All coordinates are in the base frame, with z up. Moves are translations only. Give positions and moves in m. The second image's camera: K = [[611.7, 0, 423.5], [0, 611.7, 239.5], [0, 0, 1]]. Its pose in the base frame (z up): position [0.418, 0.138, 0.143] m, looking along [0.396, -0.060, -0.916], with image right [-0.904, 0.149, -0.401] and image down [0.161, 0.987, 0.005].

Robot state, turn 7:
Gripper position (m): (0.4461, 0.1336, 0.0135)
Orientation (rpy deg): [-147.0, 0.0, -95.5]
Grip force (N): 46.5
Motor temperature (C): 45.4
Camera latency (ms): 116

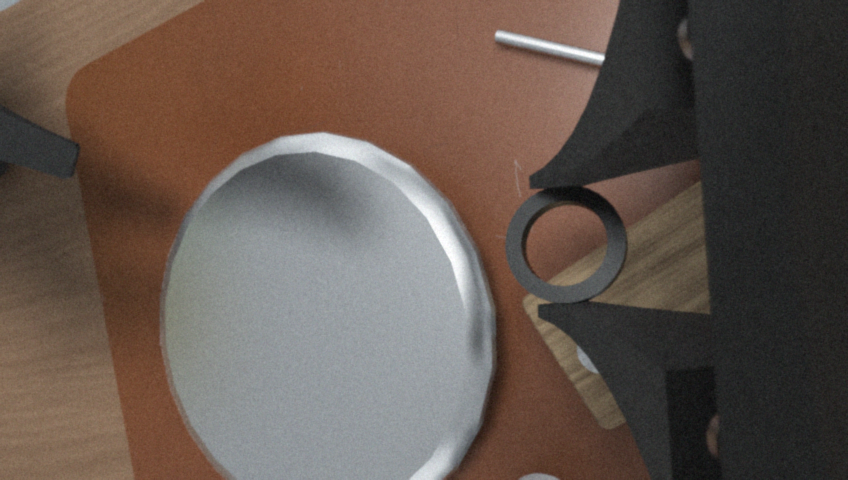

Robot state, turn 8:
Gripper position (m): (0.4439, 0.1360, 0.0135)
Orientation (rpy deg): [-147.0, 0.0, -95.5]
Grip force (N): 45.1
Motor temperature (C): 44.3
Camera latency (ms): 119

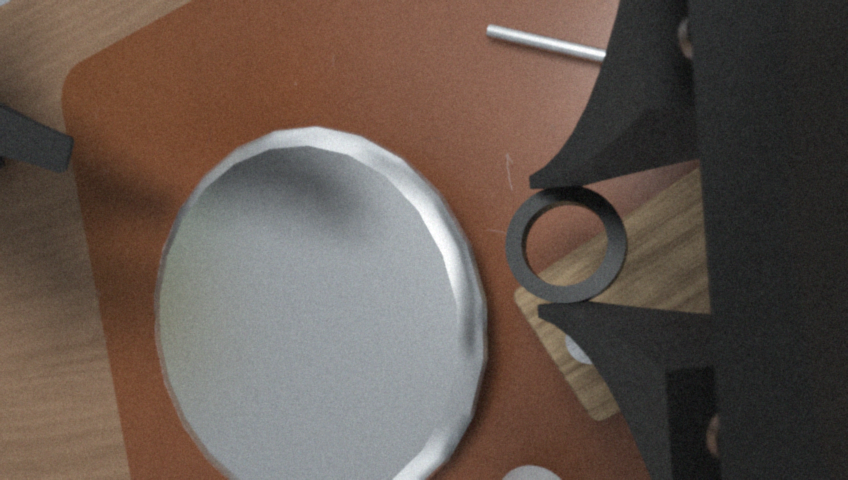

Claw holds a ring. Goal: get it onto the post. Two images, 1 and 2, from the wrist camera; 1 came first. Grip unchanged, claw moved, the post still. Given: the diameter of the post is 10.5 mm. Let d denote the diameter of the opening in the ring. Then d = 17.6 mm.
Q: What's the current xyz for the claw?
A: (0.4439, 0.1360, 0.0135)
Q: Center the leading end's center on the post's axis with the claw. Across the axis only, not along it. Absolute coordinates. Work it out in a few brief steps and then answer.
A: Now at (0.4439, 0.1360, 0.0135)
Move by (0.0013, 0.0221, 0.0000)
x: 0.4439 + 0.0013 = 0.4452
y: 0.1360 + 0.0221 = 0.1581
z: 0.0135 + 0.0000 = 0.0135
=> (0.4452, 0.1581, 0.0135)
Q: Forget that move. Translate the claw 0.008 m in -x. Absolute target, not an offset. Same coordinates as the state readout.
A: (0.4359, 0.1360, 0.0135)
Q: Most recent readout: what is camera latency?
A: 119 ms
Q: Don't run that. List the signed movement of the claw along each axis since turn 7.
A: (-0.0022, 0.0024, 0.0000)
